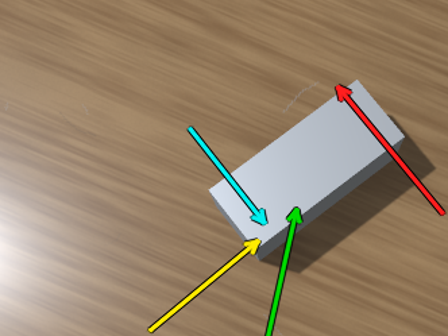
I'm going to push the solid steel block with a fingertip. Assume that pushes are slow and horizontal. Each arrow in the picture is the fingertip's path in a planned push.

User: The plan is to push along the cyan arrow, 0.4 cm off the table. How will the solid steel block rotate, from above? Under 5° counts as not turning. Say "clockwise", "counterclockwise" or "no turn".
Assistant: counterclockwise
